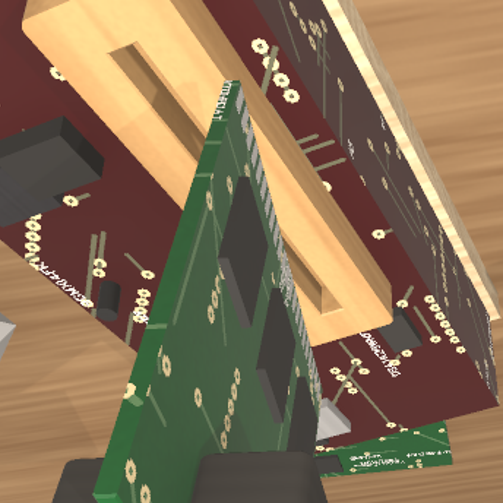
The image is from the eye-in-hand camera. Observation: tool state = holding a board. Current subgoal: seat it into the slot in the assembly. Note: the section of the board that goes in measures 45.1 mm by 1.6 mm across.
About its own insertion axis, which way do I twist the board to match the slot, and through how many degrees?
Counterclockwise, through 17.7 degrees.
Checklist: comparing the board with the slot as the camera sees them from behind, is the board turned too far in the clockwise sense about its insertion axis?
Yes
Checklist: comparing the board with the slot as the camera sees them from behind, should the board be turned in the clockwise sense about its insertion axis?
No
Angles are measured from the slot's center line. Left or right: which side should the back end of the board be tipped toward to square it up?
Right
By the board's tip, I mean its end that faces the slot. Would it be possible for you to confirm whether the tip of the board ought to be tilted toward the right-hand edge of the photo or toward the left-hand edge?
It ought to be tilted toward the left-hand edge.
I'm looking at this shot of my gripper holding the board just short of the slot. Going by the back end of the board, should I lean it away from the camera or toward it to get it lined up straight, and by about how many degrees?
Away from the camera, 8.8°
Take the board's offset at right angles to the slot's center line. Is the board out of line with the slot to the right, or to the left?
right
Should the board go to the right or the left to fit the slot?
It should go to the left.
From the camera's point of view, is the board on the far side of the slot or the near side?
The near side
